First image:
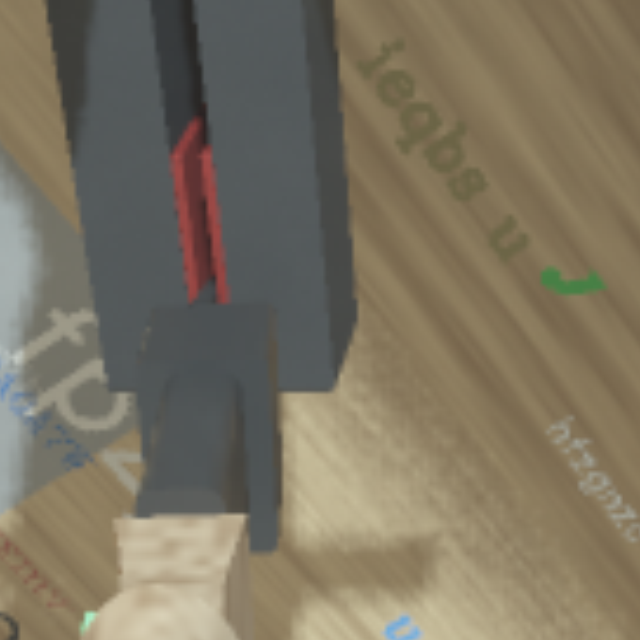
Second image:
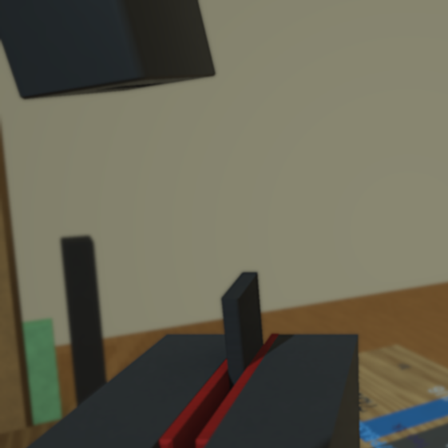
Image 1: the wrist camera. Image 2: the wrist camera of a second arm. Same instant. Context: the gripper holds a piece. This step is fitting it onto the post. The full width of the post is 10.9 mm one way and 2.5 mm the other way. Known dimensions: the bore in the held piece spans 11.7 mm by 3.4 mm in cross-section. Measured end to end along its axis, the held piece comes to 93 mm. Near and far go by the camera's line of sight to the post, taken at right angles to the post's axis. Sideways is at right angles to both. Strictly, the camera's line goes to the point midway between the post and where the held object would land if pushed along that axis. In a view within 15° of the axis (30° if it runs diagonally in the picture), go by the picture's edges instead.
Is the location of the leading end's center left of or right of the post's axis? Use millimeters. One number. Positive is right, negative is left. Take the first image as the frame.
9.4
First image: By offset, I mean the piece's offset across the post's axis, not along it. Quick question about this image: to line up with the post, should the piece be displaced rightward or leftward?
It should be displaced leftward.
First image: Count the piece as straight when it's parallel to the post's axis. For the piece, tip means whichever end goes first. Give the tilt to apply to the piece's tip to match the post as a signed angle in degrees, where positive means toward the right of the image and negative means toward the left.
+9°
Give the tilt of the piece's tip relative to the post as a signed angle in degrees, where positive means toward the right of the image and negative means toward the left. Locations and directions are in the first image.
-9°
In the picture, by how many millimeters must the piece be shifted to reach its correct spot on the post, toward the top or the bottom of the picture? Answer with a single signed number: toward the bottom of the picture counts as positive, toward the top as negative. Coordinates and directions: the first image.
+5.2 mm
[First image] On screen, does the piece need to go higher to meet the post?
No
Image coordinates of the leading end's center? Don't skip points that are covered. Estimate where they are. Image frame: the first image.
x=218, y=397
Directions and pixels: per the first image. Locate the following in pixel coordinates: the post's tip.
x=193, y=355
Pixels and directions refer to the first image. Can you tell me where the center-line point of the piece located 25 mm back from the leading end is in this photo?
x=204, y=477
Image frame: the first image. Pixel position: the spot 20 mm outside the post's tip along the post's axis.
x=157, y=409
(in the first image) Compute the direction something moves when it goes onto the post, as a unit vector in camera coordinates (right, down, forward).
[0.19, -0.50, 0.85]
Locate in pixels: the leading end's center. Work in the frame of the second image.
x=132, y=86
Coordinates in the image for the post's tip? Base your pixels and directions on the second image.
x=240, y=284
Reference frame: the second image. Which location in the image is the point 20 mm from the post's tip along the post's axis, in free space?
x=228, y=147
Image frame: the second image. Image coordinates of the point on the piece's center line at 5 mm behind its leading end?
x=120, y=44
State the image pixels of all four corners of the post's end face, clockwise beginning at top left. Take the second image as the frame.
x=242, y=271, x=258, y=271, x=238, y=299, x=219, y=299
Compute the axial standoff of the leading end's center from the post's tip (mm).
28.1
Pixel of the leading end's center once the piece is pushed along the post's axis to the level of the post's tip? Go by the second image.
x=160, y=296
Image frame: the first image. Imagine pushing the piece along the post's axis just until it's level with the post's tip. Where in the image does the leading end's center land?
x=264, y=322
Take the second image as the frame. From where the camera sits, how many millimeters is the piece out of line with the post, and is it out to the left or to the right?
10.7 mm, to the left
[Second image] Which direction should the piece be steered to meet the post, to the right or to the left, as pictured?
It should be steered to the right.
